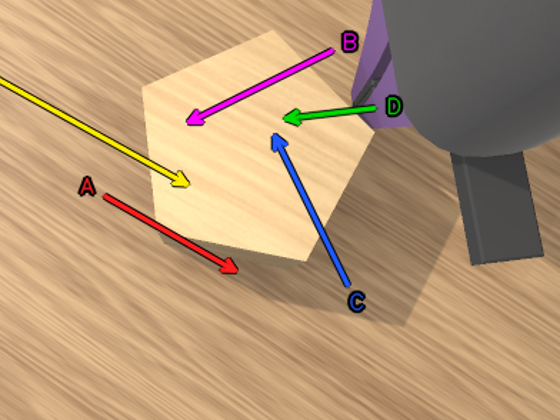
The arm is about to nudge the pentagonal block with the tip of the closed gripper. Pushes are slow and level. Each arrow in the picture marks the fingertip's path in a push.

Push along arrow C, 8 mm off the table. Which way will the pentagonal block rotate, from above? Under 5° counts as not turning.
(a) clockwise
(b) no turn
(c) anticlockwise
c

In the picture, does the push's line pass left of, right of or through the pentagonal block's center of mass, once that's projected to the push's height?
Right of it

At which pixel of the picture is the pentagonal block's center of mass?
[245, 161]

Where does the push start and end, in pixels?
From [347, 284] to [274, 136]
